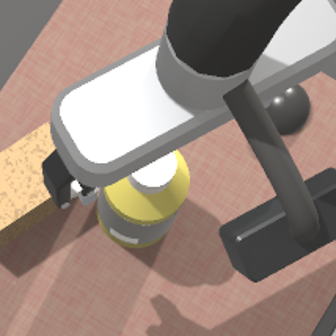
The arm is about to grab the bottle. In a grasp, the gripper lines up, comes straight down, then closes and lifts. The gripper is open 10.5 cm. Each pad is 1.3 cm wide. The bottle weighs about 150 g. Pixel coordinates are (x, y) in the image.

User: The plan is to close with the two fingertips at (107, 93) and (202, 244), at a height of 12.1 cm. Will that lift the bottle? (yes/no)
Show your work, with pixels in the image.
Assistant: Way in: clear.
The fingers overlap it by 0.3 cm from their tips.
Width at the pads: 2.7 cm
Once gripped, the pads press on it head-on.
Weight: about 150 g
Center of mass: (142, 191), 0.1 cm horizontally from the middle of where it's gripped
The pads can hold that.
Answer: yes
